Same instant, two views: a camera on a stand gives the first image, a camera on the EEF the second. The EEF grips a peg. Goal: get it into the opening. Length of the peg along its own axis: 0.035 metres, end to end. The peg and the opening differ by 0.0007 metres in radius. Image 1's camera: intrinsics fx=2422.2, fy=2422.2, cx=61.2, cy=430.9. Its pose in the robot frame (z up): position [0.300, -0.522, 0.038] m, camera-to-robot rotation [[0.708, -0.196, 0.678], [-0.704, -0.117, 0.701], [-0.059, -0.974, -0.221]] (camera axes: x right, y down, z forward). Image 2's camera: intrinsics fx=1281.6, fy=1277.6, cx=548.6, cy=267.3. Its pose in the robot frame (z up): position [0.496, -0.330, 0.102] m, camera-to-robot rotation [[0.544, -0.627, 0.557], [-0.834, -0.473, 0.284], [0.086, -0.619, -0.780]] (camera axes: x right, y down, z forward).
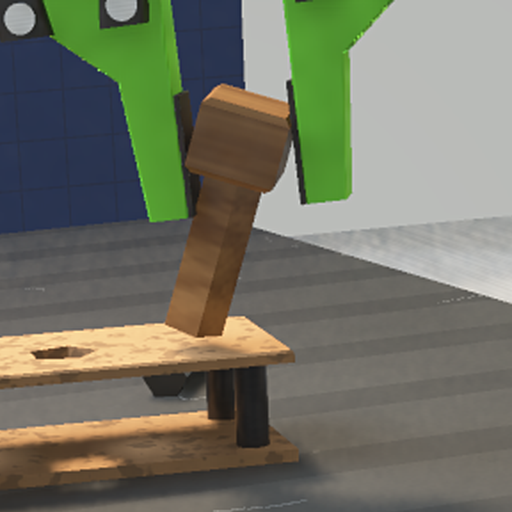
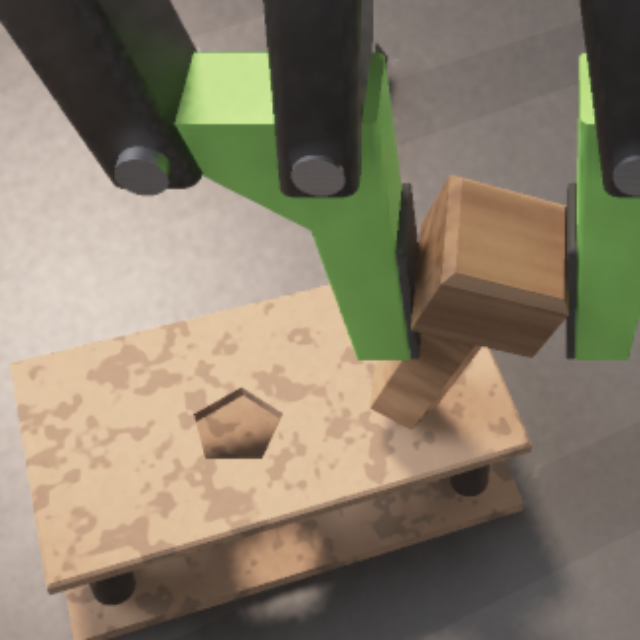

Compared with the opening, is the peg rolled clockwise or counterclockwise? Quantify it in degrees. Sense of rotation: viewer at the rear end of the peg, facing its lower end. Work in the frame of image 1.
clockwise, 21.5°

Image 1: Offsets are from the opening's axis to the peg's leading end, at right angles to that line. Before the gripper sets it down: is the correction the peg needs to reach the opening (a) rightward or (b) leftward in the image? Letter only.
b

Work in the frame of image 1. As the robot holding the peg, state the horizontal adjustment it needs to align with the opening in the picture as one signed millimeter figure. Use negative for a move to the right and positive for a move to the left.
+19.6 mm

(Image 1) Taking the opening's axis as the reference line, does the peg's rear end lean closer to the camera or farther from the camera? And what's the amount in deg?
closer, 8.2°

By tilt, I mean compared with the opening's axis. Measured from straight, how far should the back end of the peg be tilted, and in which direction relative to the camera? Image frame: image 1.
8.2°, away from the camera
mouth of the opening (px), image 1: (62, 352)
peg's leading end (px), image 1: (192, 327)
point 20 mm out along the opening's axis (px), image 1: (54, 220)
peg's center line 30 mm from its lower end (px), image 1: (243, 136)
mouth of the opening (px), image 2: (237, 426)
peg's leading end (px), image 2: (402, 394)
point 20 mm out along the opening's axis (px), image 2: (217, 328)
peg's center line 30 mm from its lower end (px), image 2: (492, 266)
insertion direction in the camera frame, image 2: [-0.09, 0.62, 0.78]
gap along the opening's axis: 0.0029 m
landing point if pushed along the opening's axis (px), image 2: (402, 407)
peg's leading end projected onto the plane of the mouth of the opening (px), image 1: (192, 345)
